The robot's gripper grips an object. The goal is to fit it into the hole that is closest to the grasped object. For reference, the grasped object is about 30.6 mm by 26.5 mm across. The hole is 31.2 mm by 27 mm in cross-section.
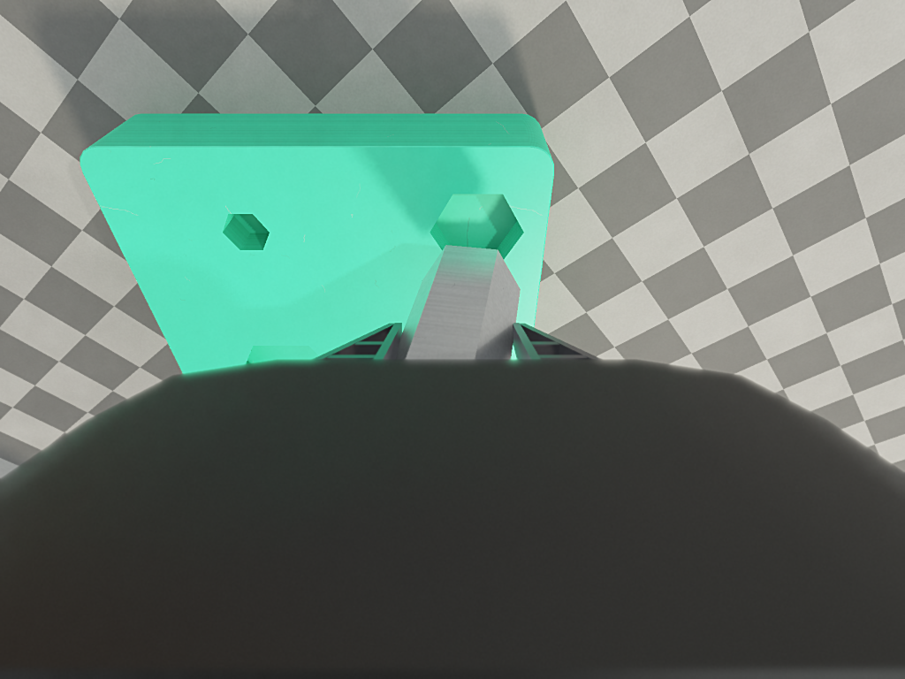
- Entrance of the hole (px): [476, 232]
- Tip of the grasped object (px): [471, 284]
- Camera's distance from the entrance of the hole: 17.3 cm
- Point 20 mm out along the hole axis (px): [478, 265]
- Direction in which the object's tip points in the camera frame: [0.17, -0.66, 0.73]
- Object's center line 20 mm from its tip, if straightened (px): [472, 325]
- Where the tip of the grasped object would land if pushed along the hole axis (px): [469, 249]
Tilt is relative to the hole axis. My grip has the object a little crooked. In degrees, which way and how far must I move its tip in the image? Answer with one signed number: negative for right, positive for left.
10°
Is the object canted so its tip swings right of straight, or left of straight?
Right
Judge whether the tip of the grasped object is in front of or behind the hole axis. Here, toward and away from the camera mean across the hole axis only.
Behind
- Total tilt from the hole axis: 10°
